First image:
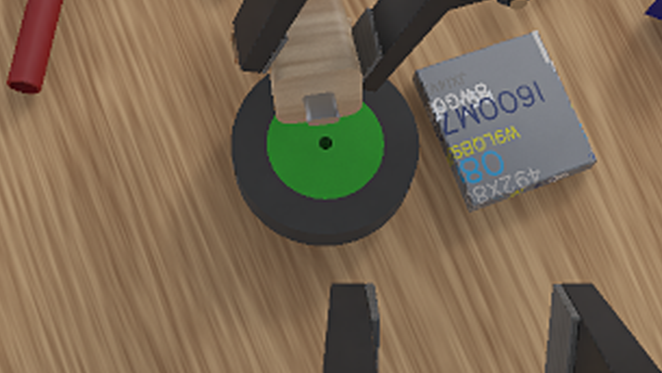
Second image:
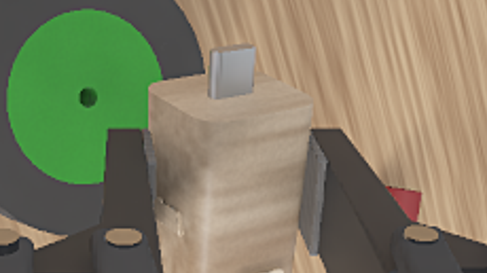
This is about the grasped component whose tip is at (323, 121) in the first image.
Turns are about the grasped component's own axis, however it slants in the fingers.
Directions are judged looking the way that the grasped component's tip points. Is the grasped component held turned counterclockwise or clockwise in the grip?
Clockwise

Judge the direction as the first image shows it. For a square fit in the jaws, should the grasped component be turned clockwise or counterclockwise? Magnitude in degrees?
Clockwise, 27 degrees

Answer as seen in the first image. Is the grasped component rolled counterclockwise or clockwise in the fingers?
Counterclockwise
